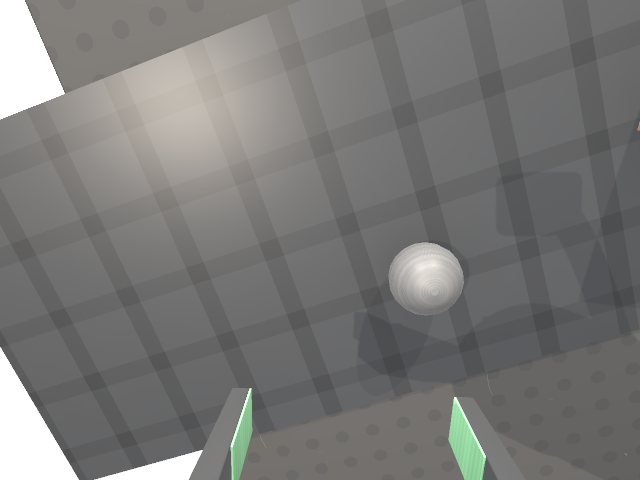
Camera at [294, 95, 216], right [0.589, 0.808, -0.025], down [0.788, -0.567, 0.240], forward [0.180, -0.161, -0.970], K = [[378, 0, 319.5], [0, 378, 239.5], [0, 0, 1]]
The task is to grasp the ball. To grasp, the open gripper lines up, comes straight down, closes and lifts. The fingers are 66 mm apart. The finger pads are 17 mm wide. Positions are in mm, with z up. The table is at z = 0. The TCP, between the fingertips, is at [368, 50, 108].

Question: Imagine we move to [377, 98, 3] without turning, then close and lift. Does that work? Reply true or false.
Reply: true
